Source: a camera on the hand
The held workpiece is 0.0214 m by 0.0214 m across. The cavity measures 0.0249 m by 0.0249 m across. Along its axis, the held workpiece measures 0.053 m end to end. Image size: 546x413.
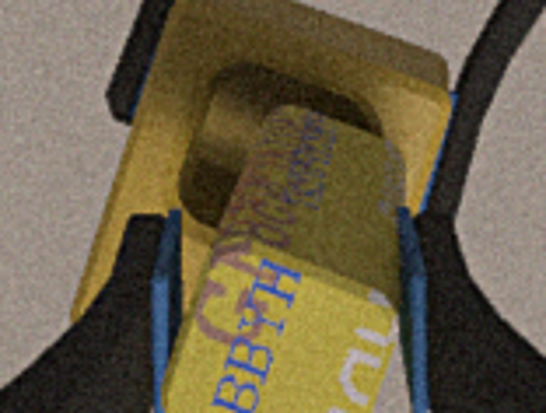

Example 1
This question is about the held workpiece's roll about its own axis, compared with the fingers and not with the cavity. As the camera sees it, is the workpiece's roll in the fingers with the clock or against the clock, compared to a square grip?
with the clock

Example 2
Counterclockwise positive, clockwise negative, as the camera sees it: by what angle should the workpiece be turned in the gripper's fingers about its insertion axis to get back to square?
19.7°

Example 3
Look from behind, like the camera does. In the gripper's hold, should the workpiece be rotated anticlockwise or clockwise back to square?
It should be rotated anticlockwise by 19.7 degrees.

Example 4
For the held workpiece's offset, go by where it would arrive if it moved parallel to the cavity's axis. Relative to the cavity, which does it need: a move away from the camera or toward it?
toward

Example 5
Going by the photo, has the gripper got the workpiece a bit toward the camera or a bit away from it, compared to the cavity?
A bit away from the camera, 1 mm.

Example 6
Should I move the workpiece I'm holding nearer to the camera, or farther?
I should move it nearer.

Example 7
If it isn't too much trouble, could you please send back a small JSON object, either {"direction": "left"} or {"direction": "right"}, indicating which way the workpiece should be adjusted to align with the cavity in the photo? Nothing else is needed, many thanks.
{"direction": "left"}

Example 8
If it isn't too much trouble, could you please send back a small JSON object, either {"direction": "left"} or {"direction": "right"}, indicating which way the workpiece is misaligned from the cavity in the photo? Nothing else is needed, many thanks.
{"direction": "right"}
